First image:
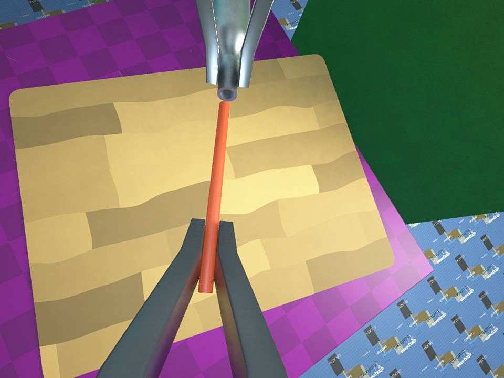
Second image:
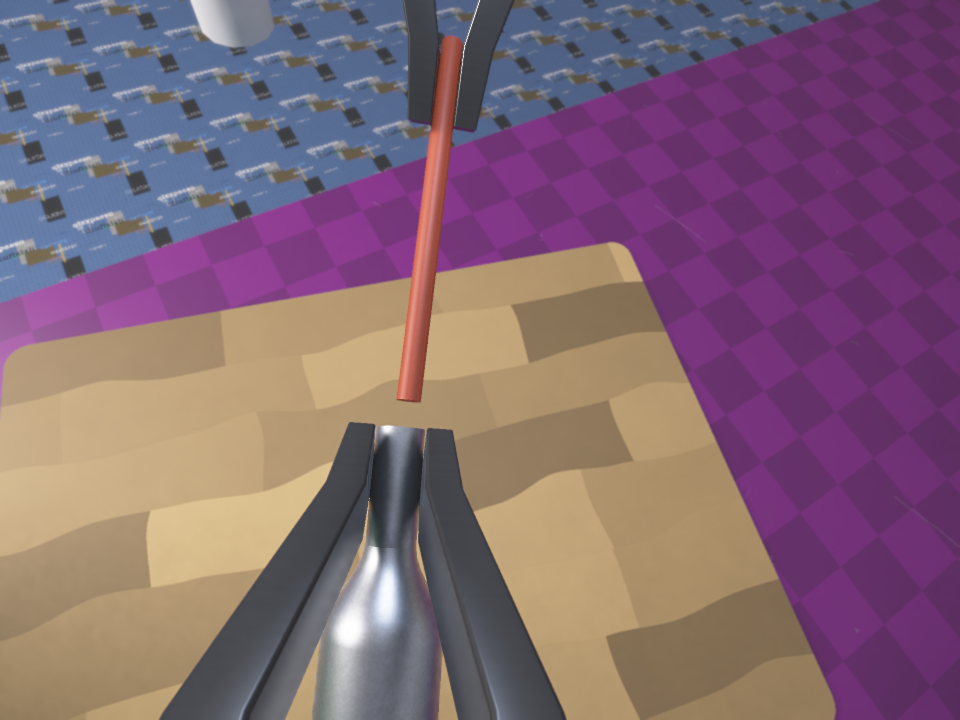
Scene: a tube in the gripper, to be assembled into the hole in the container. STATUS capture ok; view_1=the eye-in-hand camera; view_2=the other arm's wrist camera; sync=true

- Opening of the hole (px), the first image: [227, 94]
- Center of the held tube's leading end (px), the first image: [224, 104]
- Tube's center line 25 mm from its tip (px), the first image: [221, 134]
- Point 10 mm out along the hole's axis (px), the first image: [226, 105]
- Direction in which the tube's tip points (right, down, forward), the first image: [0.03, -0.89, 0.46]
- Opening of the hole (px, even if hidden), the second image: [400, 428]
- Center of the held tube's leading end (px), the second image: [408, 400]
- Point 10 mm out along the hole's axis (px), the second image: [403, 393]
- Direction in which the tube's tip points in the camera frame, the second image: [-0.10, 0.98, -0.18]
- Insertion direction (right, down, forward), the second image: [-0.06, 0.98, -0.21]
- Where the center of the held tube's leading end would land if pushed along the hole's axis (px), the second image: [406, 429]
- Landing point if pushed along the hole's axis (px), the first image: [224, 95]

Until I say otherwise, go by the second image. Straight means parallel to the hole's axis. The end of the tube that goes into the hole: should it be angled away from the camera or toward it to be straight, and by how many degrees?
Toward the camera, 2°

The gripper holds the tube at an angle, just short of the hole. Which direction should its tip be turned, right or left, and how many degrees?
Right, 2 degrees

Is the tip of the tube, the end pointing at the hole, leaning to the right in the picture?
No

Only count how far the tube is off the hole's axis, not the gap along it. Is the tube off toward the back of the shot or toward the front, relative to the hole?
Toward the back

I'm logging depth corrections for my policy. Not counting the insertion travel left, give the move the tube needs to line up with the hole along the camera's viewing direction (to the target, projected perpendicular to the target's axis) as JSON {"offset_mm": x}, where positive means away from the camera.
{"offset_mm": -1.5}

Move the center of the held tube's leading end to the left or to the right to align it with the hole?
Left

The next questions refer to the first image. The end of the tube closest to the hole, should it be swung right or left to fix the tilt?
It should be swung left.

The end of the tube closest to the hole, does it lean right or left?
It leans right.
